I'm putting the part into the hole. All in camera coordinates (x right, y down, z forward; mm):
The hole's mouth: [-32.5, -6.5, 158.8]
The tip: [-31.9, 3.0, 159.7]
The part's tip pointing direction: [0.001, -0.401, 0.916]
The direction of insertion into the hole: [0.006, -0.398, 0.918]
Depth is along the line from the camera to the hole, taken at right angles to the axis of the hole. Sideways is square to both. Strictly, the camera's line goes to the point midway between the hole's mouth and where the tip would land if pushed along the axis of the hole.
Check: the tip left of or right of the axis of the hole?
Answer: Right

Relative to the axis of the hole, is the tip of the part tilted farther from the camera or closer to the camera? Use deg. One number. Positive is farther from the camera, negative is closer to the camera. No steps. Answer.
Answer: 0

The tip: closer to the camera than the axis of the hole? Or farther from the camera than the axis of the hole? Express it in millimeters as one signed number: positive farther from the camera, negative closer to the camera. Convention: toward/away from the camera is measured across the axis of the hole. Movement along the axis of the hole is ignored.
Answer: +8
